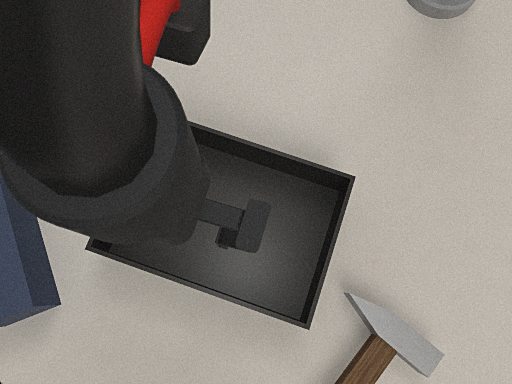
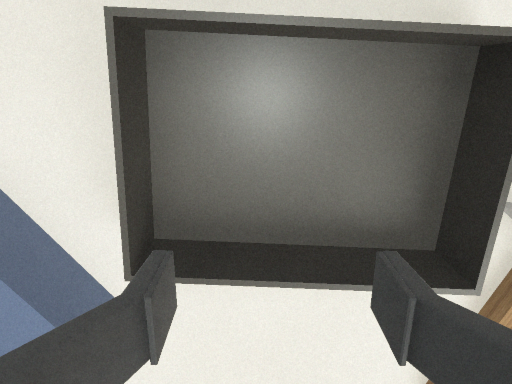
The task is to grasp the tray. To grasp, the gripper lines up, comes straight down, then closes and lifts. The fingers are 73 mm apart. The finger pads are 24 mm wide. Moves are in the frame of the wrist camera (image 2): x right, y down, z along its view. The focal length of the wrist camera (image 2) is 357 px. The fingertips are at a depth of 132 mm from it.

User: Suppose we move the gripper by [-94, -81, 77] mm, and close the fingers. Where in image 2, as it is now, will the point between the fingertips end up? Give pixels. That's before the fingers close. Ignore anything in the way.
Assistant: [107, 109]

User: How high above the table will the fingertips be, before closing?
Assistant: 23 mm

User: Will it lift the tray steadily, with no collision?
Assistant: Yes

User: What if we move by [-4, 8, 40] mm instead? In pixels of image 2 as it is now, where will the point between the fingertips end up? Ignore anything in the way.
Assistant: [261, 275]

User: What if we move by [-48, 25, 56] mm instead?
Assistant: [177, 300]
